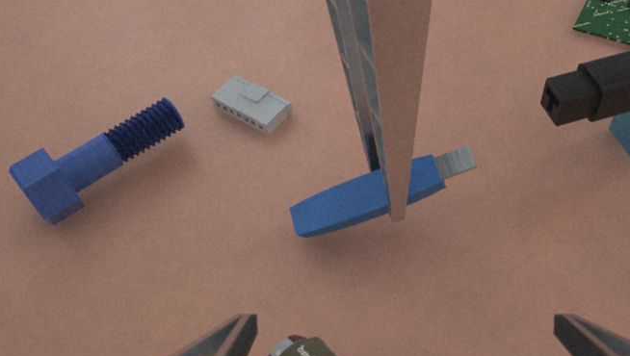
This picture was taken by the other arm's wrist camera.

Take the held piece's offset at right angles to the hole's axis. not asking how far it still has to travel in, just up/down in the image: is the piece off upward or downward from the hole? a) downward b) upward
a
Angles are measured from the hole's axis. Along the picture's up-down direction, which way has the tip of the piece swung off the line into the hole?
Upward
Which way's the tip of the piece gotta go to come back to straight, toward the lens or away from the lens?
Away
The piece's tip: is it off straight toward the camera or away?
Toward, by 21°.
